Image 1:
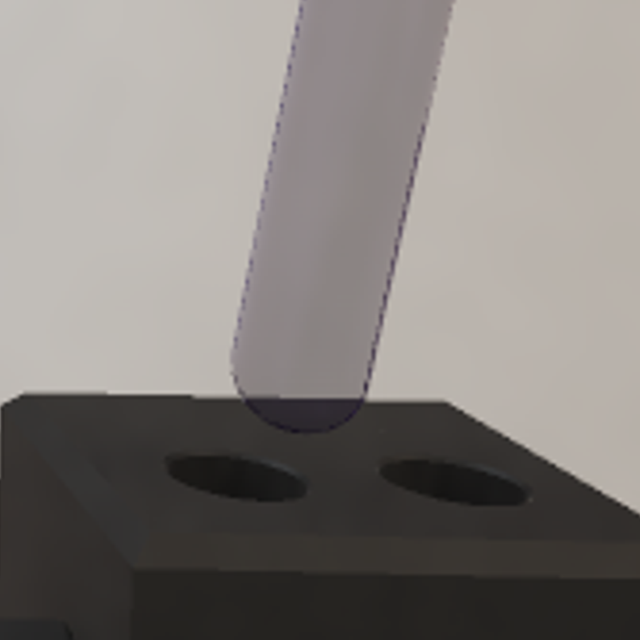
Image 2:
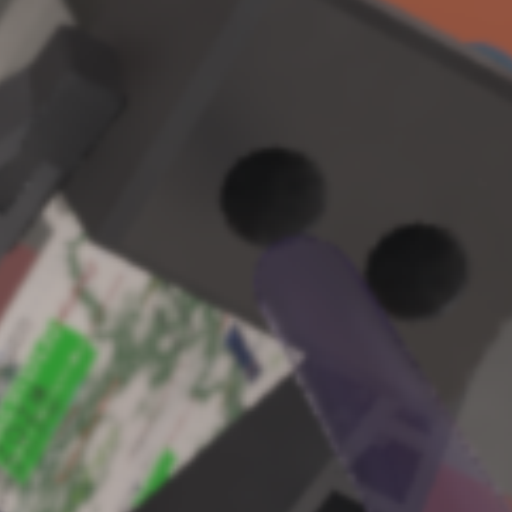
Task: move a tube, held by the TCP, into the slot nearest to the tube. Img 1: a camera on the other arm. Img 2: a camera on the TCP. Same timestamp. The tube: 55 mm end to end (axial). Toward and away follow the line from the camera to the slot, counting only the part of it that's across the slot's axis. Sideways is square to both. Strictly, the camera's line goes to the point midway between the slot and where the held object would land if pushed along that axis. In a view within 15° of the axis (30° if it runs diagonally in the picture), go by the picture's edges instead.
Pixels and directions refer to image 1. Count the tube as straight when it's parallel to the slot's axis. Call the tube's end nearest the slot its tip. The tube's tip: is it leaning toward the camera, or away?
away
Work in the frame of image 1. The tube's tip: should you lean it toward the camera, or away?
toward
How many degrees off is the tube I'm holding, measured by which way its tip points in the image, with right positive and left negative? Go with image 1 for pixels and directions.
-7°
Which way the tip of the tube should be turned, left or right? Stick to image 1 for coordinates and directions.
It should be turned to the right.
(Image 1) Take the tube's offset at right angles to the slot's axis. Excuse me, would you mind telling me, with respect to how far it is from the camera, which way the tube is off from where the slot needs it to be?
Too near the camera
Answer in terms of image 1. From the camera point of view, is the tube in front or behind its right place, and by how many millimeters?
In front, 2.4 mm
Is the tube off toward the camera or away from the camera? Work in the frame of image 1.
toward the camera
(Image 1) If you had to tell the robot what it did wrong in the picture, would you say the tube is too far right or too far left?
I'd say it's too far right.
